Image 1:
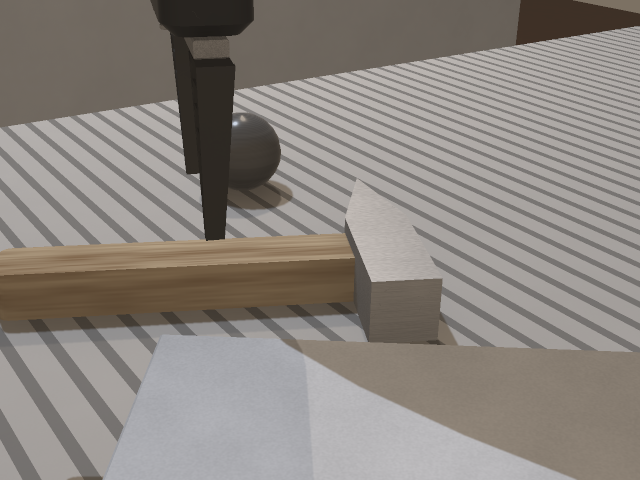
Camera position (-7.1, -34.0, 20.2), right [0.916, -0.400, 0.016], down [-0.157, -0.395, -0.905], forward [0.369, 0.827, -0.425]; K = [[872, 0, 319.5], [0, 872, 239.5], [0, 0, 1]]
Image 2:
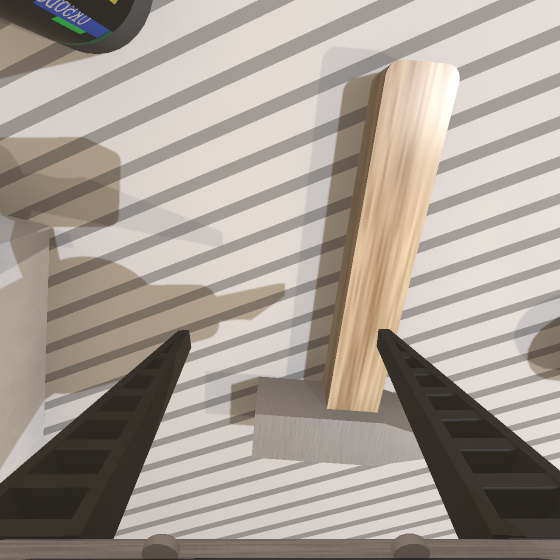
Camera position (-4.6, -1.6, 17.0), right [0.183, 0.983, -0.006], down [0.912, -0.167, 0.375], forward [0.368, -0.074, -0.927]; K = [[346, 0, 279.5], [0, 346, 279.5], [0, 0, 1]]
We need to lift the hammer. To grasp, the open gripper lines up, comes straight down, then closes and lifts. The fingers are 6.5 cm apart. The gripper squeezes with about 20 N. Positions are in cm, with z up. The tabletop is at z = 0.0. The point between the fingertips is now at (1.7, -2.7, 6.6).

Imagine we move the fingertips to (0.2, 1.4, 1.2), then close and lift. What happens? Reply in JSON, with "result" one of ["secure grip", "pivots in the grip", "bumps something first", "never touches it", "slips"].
{"result": "pivots in the grip"}
